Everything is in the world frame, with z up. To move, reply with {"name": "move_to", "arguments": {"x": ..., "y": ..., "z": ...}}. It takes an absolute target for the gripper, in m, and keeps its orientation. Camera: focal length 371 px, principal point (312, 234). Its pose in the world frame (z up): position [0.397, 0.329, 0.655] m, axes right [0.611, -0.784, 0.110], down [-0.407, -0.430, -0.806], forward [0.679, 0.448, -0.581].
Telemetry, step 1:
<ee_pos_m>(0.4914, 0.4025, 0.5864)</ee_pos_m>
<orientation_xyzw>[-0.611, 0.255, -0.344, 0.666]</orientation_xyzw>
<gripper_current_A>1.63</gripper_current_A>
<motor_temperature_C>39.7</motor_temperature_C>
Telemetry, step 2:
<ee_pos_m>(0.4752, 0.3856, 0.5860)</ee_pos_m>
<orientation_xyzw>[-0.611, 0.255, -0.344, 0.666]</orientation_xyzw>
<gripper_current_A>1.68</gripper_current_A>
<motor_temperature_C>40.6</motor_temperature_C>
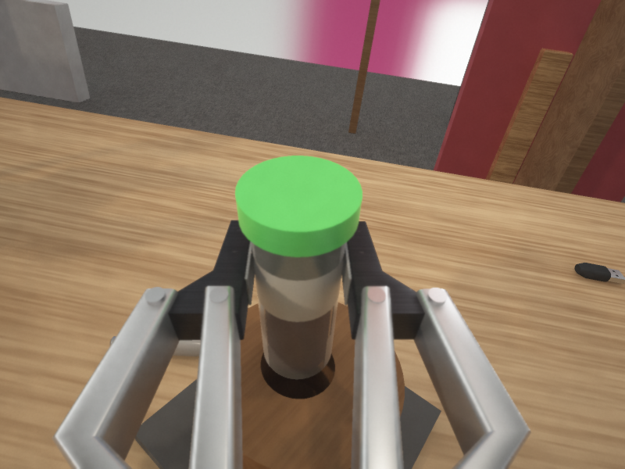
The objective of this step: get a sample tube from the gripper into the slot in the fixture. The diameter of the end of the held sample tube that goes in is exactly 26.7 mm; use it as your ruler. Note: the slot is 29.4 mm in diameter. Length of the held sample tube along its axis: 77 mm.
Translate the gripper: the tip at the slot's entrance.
{"name": "move_to", "arguments": {"x": 0.4726, "y": 0.3826, "z": 0.5813}}

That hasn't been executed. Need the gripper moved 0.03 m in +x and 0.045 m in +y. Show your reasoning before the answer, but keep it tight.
Now at (0.4752, 0.3856, 0.5860)
Move by (0.0300, 0.0450, 0.0000)
x: 0.4752 + 0.0300 = 0.5052
y: 0.3856 + 0.0450 = 0.4306
z: 0.5860 + 0.0000 = 0.5860
Answer: {"name": "move_to", "arguments": {"x": 0.5052, "y": 0.4306, "z": 0.5860}}

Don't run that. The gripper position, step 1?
(0.4914, 0.4025, 0.5864)
